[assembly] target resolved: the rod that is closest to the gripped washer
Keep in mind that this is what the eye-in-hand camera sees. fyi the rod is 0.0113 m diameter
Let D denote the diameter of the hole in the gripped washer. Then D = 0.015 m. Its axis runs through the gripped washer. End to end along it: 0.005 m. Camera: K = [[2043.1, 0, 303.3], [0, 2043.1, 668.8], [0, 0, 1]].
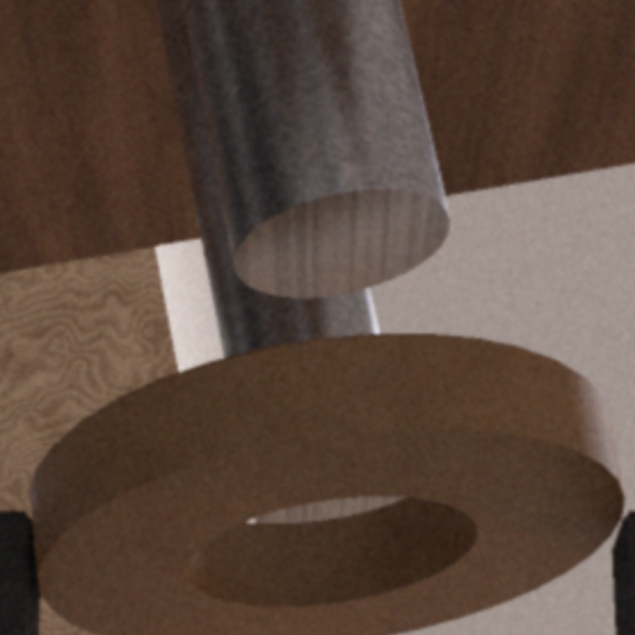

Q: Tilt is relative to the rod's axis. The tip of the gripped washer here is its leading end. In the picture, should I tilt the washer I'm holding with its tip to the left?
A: Yes
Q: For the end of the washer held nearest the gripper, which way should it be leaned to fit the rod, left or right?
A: right
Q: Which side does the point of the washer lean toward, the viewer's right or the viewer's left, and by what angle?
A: The viewer's right, 3°
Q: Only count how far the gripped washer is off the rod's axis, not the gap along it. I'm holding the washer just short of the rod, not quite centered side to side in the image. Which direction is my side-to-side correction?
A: Rightward.
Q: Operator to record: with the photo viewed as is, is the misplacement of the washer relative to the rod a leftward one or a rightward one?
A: Leftward
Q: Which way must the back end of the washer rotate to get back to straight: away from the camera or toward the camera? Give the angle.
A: Away from the camera, 2°
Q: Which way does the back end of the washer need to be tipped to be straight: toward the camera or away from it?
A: The back end needs to be tipped away from the camera.
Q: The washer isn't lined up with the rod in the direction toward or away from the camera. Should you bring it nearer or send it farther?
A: Nearer
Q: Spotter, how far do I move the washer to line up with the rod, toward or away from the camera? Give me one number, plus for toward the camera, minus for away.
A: +3.7 mm
